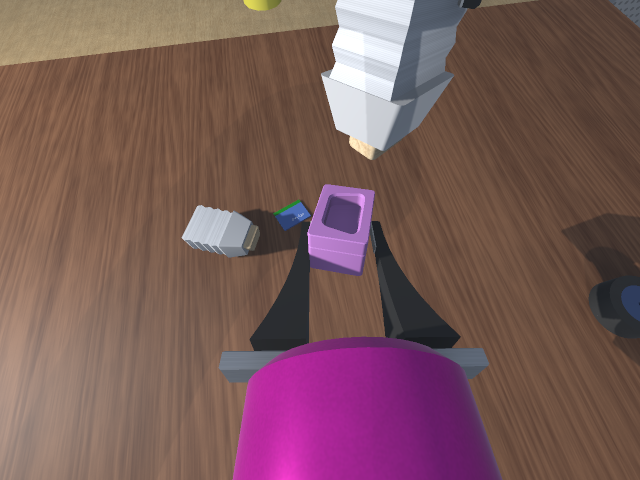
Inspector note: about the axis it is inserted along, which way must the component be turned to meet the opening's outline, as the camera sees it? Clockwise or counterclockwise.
counterclockwise
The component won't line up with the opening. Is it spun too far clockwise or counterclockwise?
It's spun 28° too far clockwise.
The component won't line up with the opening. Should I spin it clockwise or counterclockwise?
Spin it 28° counterclockwise.
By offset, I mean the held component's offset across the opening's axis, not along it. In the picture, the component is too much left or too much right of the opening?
Too much right
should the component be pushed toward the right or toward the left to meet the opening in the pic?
toward the left
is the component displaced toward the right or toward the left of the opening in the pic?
toward the right
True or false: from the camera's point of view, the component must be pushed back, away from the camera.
False
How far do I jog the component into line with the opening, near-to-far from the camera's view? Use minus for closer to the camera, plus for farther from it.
-8 mm
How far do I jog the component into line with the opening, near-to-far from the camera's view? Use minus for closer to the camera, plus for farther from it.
-8 mm
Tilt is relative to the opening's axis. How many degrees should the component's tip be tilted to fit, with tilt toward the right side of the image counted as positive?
4°
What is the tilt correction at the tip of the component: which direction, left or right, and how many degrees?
Right, 4°
